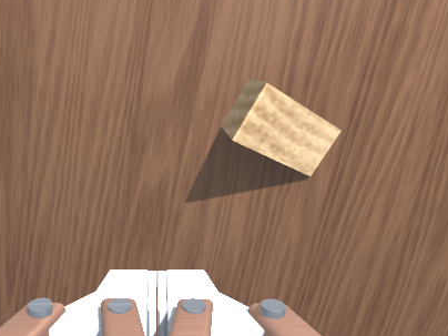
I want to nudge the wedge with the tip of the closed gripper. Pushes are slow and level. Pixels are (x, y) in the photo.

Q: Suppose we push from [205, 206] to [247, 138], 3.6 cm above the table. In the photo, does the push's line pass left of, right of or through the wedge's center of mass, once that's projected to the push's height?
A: Left of it

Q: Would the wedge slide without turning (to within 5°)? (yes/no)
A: no
